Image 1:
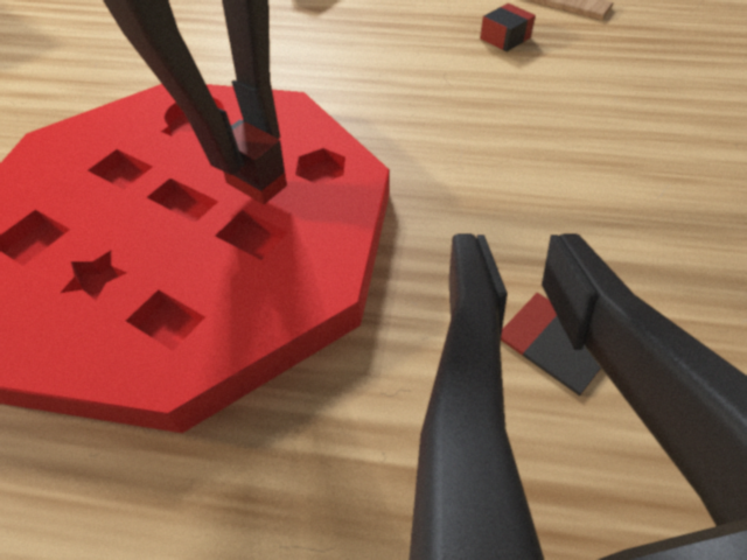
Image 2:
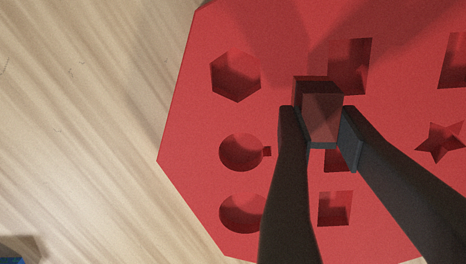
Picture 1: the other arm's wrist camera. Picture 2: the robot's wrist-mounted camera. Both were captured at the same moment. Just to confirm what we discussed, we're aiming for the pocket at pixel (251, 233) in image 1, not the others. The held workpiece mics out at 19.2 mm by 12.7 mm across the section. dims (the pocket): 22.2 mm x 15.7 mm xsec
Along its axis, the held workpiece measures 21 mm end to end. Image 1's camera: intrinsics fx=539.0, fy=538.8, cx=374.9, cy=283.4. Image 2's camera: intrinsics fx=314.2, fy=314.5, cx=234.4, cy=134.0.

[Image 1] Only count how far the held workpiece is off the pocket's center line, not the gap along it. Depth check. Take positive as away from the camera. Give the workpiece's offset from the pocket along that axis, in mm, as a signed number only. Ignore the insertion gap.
+17.6
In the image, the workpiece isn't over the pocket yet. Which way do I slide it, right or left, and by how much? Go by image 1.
Left, 6.6 mm
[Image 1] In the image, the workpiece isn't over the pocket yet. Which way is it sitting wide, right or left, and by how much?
Right, 6.6 mm
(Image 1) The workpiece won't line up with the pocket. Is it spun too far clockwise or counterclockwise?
It's spun 4° too far clockwise.
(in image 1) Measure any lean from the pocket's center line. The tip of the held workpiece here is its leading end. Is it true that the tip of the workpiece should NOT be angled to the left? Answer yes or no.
yes
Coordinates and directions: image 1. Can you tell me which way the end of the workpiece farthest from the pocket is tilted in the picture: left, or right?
Right
